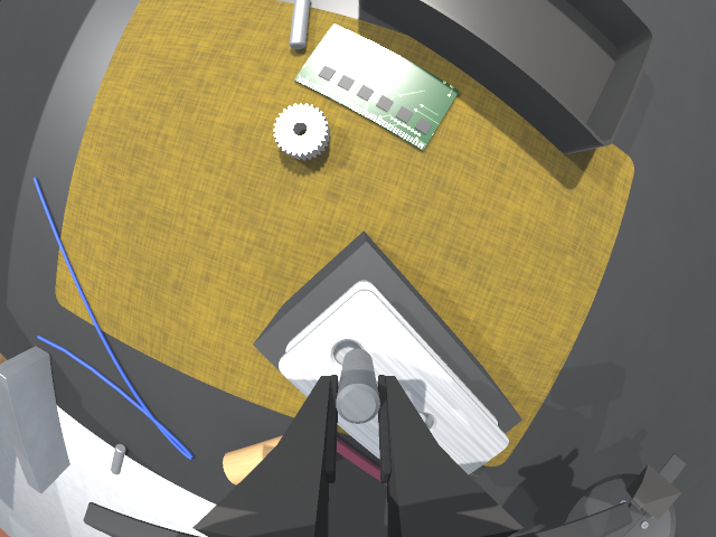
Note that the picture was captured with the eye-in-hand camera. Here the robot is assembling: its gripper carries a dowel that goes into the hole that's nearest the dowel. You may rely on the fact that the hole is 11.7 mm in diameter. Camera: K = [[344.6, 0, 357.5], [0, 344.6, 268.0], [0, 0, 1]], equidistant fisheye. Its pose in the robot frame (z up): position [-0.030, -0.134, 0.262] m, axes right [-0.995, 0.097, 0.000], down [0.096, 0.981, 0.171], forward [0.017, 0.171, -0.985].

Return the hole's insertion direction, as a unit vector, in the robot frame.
[0.00, 0.00, -1.00]
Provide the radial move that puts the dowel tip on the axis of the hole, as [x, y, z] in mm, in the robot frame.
[4.0, 1.1, 0.0]
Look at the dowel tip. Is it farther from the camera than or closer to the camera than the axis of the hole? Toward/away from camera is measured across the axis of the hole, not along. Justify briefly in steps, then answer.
Tip at (357, 362), hole at (348, 355)
Gap along the axis ≈ 9.6 mm
Pushed straight in, it lands at (357, 351)
Its miss has a component of 3.7 px closer to the camera
Scale that way ≈ 2.3 px/mm
Offset = 3.7 / 2.3 = 1.6 mm
Answer: Closer
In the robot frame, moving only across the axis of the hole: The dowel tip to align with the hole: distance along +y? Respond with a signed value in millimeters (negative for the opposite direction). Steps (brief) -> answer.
Move right ≈ -3.8 mm, along [-0.99, 0.13, 0.00]
Move farther from the camera ≈ 1.6 mm, along [0.13, 0.99, 0.00]
y: -3.8 × 0.13 + 1.6 × 0.99 = 1.1 mm
Answer: 1.1
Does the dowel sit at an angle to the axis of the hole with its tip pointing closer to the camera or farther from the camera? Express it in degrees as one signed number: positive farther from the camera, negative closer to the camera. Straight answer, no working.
12
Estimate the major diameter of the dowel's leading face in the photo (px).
23
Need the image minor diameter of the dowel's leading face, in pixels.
22
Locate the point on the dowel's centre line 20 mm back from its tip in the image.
(357, 377)
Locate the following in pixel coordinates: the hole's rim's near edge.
(348, 341)
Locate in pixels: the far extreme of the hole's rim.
(347, 368)
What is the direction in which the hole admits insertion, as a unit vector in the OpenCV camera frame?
[0.00, -0.17, 0.99]
